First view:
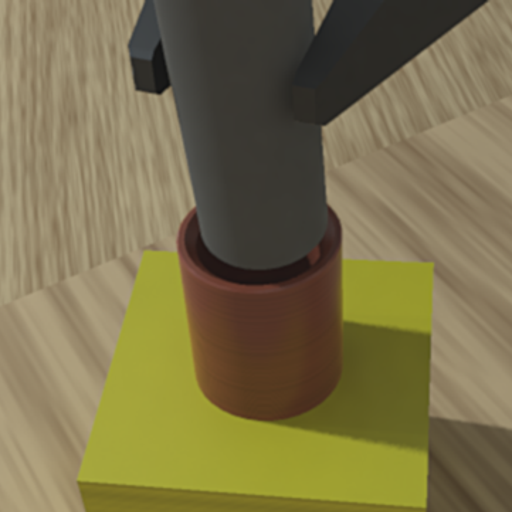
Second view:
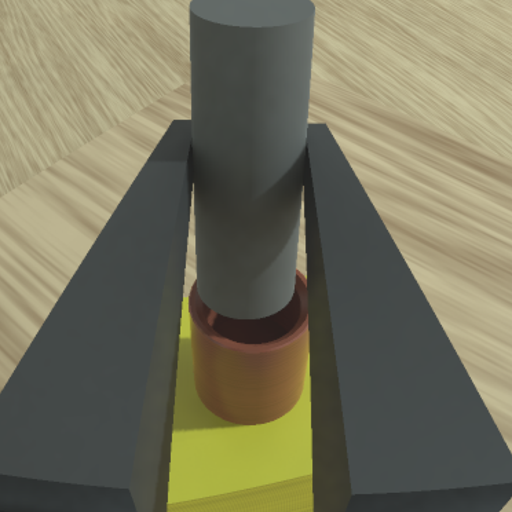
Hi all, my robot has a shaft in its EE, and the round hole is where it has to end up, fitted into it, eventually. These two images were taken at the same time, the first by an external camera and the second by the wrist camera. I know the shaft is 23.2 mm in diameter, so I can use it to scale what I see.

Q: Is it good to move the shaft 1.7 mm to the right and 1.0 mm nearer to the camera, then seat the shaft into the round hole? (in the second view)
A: Not yet. Tilt the shaft's top 6.7° nearer to the camera, pivoting on its tip. Then make that move, and push it straight in.
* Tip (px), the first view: x=264, y=220
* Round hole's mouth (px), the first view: x=258, y=233
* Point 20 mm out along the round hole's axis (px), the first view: x=252, y=145
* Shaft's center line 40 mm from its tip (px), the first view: x=239, y=41
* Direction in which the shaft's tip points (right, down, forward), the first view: [0.12, 0.60, 0.79]
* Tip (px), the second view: x=245, y=284
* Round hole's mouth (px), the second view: x=252, y=299
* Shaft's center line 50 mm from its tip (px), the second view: x=250, y=96
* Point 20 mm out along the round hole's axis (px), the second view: x=254, y=242
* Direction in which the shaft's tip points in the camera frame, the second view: [-0.02, 0.87, 0.50]
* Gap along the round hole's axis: 4.4 mm
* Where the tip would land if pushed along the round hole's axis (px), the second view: x=245, y=296
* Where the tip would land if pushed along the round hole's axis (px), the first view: x=265, y=239
